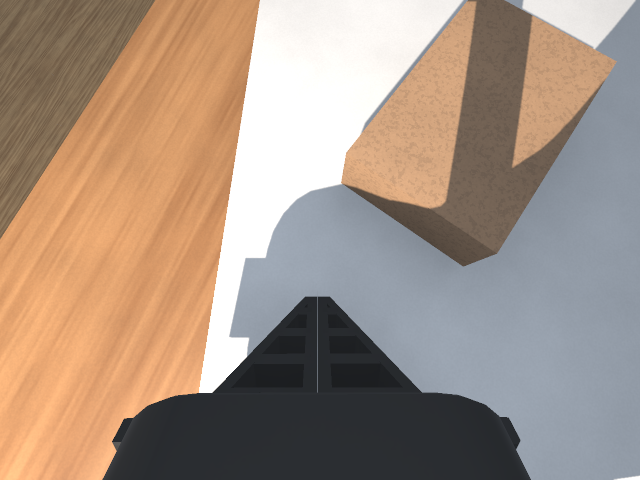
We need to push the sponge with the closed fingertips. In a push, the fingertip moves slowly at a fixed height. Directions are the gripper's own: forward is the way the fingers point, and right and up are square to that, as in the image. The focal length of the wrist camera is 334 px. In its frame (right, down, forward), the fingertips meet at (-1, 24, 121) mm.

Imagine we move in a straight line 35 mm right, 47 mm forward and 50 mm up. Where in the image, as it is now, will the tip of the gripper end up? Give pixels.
(402, 136)

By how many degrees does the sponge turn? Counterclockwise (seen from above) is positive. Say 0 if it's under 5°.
-17
